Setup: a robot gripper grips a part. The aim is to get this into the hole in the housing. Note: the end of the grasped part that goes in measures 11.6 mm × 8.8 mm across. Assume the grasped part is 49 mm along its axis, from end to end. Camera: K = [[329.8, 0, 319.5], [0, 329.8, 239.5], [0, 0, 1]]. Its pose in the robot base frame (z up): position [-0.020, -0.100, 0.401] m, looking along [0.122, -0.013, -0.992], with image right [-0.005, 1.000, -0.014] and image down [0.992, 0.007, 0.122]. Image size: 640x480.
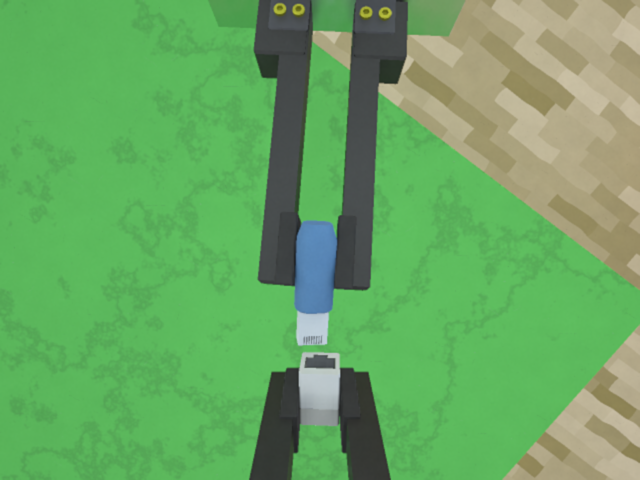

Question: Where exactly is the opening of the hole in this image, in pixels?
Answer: (320, 362)
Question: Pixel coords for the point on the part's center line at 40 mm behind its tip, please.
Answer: (316, 246)
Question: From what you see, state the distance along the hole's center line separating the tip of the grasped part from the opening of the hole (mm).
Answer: 11.3 mm
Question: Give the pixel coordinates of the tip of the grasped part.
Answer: (311, 340)
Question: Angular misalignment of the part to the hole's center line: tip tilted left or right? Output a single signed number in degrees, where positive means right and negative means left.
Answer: -3
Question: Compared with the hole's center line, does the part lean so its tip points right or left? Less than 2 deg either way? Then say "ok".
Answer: left
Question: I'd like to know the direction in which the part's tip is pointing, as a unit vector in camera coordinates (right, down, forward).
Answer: [-0.05, 0.98, 0.21]
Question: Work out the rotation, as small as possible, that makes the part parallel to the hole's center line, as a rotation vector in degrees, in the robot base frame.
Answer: [0, 0, 3]
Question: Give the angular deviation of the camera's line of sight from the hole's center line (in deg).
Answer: 57 deg
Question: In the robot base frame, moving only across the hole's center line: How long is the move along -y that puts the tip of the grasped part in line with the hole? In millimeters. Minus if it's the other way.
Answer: -3.6
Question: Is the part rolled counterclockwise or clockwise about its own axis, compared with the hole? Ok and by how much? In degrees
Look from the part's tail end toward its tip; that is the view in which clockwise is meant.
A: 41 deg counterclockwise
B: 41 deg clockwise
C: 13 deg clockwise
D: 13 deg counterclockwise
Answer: D
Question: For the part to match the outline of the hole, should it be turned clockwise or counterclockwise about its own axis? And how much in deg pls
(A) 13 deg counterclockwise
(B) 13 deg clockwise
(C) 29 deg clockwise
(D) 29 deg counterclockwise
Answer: B
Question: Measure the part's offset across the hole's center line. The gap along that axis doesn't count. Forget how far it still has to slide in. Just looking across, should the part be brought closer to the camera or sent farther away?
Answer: farther away
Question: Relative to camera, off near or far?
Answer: Near
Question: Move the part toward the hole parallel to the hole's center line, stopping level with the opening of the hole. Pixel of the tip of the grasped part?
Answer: (311, 365)
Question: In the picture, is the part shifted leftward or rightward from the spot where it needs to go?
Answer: It's shifted leftward.
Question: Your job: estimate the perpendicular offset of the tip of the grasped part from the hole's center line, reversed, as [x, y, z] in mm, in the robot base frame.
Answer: [-0.2, 3.6, -2.0]
